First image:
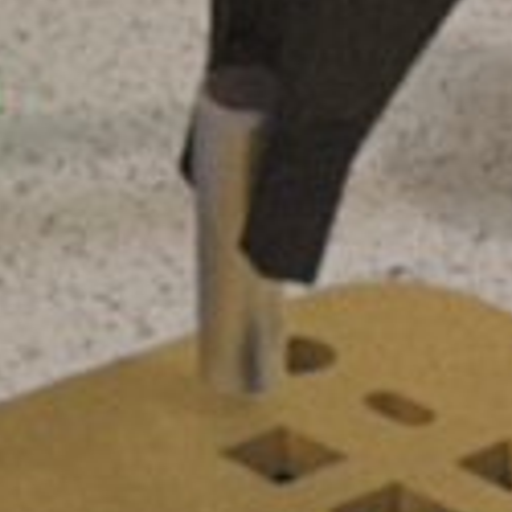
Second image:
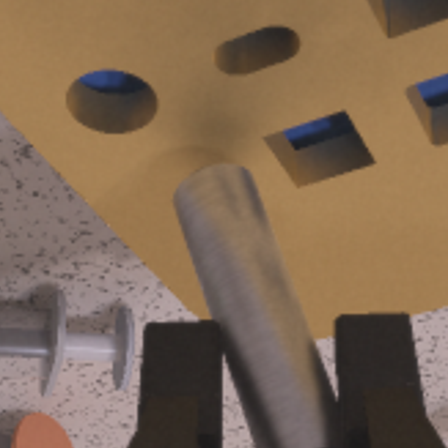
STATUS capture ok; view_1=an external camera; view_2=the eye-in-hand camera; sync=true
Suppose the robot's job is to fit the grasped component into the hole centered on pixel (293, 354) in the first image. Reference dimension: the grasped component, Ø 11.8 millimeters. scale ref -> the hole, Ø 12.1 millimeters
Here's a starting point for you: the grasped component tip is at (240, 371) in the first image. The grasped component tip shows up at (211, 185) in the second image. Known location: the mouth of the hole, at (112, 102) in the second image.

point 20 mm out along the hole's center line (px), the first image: (293, 219)
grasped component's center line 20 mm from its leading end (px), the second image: (253, 304)
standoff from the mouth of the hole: 5 mm
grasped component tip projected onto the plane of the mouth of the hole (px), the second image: (211, 158)
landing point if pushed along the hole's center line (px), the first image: (240, 403)

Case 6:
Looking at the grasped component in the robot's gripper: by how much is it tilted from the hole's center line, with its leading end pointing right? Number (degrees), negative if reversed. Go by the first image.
-1

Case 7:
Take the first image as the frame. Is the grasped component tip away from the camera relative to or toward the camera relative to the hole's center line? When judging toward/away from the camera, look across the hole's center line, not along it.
toward

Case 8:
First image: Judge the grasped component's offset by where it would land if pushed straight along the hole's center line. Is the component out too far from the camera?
No

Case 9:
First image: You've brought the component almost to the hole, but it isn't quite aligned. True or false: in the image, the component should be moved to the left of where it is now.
False

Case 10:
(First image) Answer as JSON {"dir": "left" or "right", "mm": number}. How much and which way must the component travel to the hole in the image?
{"dir": "right", "mm": 7}

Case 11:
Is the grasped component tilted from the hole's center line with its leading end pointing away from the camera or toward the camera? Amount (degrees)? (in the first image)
16 degrees away

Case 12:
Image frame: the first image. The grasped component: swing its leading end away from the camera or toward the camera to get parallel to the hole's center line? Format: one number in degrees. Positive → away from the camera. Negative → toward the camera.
-16

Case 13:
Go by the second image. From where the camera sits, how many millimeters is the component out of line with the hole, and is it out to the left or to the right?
13 mm, to the right

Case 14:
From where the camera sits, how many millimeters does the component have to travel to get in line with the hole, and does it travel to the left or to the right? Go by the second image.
13 mm, to the left
